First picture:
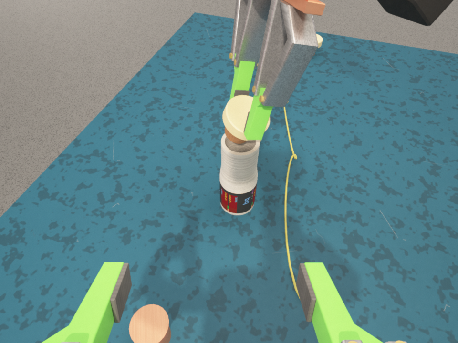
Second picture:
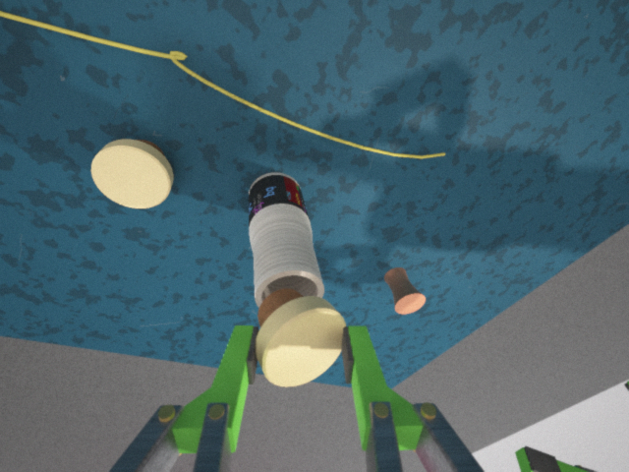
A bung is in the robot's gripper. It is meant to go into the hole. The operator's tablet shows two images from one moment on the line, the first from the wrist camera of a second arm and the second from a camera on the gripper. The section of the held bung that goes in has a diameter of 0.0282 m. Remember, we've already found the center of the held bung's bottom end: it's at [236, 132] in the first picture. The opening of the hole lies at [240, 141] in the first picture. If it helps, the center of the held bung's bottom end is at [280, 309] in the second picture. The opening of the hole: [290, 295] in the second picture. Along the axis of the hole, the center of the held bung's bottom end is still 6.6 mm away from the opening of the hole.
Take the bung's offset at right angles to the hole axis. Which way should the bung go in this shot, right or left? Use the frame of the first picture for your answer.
It should go right.
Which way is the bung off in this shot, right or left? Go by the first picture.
It's off to the left.
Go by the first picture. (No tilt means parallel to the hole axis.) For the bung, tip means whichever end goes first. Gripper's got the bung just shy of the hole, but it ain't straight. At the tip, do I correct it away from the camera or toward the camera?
Toward
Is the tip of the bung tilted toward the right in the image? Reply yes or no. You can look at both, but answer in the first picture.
no
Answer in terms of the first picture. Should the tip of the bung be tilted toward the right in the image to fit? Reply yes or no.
yes
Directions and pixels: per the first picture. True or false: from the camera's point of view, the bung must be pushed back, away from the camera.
False
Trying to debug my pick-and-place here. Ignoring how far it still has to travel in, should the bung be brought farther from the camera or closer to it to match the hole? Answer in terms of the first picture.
Closer
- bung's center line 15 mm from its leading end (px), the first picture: [242, 123]
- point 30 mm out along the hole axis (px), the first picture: [241, 115]
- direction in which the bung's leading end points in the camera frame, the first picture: [-0.31, 0.41, 0.86]
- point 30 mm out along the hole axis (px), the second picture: [298, 348]
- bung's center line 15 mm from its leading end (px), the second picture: [293, 328]
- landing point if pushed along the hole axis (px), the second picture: [279, 298]
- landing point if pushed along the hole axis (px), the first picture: [236, 137]
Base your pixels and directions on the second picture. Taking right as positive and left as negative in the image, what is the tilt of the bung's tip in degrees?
-19°
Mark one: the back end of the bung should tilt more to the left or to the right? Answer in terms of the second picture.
left
